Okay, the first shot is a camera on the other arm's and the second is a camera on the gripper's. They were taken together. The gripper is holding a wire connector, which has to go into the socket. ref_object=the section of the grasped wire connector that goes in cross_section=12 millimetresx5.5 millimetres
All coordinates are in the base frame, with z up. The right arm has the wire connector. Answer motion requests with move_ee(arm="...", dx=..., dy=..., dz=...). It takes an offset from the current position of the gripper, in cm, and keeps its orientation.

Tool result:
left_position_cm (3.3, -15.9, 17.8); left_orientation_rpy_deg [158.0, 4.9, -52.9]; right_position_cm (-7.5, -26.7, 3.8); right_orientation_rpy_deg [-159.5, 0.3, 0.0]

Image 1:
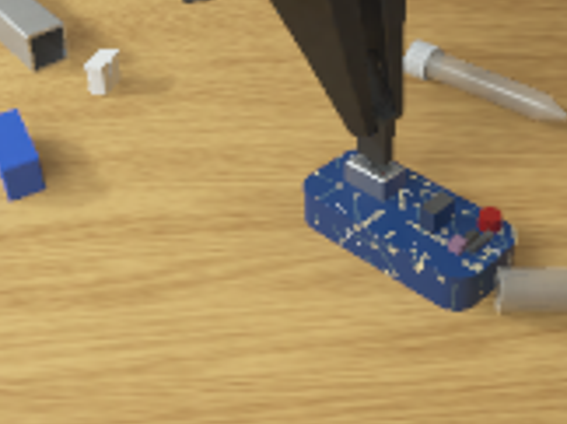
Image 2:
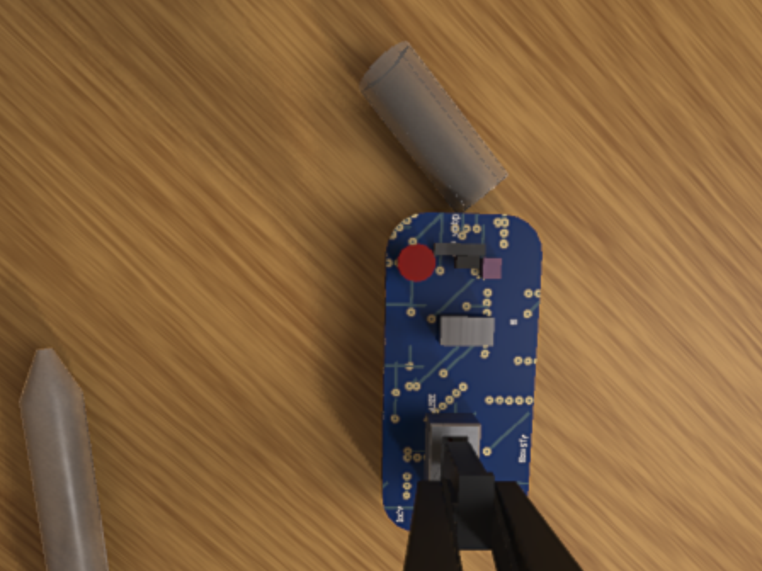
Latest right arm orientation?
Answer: [-159.5, 0.3, 0.0]
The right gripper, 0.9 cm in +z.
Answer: move_ee(arm="right", dx=0.0, dy=0.0, dz=0.9)
